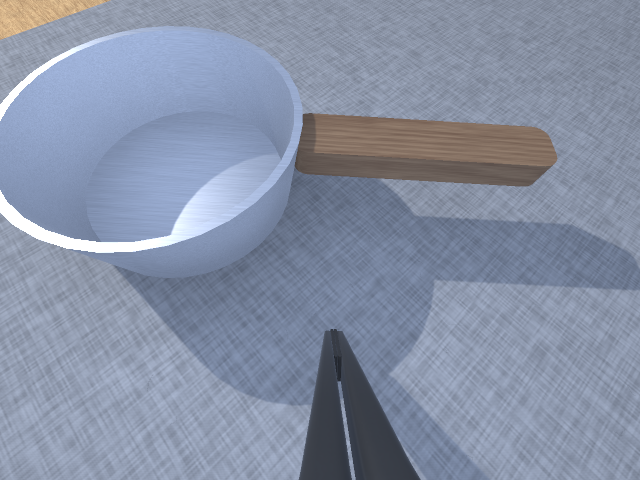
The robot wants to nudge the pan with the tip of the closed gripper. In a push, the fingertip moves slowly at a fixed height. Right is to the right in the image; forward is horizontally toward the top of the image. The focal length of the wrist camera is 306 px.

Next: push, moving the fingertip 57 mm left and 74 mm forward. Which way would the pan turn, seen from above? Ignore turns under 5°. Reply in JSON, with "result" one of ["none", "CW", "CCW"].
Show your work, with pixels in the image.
The push goes from (333, 340) to (214, 181).
In the image, it goes mostly up.
The center of mass is at (196, 163). Projected to the push's height, it's at (199, 169).
The push's line passes through the center of mass.
Pushing up, through the center of mass, slides it with almost no turn.
Answer: {"result": "none"}

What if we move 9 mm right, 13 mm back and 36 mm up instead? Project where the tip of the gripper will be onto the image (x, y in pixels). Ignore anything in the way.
(377, 371)

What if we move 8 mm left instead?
(311, 339)

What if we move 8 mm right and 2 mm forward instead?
(353, 333)

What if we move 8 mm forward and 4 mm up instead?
(333, 317)
